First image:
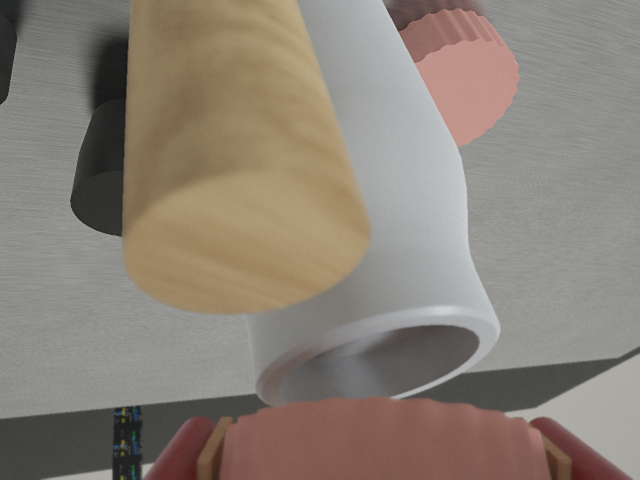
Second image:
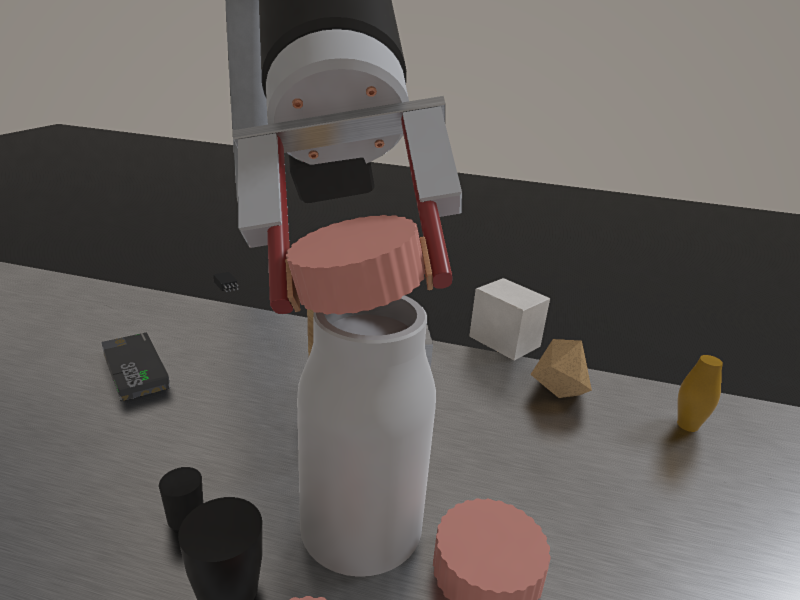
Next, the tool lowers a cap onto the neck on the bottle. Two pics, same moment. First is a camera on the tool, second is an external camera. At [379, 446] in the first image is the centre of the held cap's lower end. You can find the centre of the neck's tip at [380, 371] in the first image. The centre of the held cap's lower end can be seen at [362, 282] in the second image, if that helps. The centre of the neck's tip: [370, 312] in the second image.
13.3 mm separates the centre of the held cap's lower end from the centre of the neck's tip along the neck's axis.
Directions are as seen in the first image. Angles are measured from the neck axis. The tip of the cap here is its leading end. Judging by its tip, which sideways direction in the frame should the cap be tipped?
Left
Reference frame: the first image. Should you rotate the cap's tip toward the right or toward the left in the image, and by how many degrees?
Toward the left, 14.0°
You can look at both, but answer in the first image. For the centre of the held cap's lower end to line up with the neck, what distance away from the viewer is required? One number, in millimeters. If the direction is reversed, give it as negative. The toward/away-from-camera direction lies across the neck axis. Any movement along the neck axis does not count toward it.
1.8
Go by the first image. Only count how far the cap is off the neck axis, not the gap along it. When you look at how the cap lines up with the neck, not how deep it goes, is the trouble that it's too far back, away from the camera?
No
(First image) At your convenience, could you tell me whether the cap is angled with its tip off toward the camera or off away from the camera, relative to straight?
Away
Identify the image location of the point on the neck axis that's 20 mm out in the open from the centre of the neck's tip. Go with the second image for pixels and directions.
[372, 269]
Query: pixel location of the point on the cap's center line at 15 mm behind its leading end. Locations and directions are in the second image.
[354, 249]
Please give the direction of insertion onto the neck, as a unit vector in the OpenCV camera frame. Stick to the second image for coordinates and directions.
[-0.06, 0.89, 0.45]
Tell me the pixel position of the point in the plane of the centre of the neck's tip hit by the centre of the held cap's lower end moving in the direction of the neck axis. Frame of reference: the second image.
[361, 310]
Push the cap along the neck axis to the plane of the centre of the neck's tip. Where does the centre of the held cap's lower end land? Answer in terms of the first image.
[360, 374]
